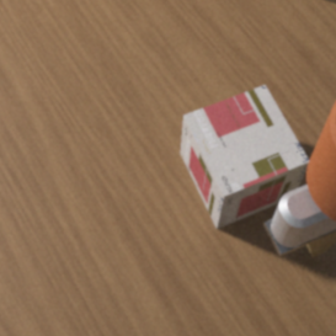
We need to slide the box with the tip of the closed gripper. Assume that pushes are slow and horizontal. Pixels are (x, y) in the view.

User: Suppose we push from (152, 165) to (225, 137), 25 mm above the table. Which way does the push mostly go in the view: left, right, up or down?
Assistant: right

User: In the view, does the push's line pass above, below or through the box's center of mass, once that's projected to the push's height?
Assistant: Above it

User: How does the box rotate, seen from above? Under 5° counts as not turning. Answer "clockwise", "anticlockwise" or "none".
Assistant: clockwise
